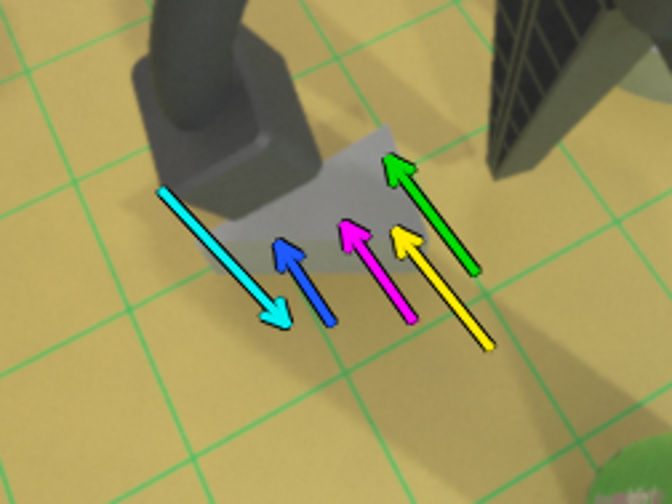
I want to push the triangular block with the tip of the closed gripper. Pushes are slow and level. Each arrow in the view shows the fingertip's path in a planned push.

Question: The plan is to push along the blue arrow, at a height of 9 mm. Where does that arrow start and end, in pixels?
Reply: From [331, 322] to [279, 244]

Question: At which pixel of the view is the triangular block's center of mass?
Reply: [340, 219]

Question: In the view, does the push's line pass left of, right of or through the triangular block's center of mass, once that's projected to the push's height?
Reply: Left of it

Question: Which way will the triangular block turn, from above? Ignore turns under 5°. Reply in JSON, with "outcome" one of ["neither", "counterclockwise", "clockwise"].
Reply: {"outcome": "clockwise"}
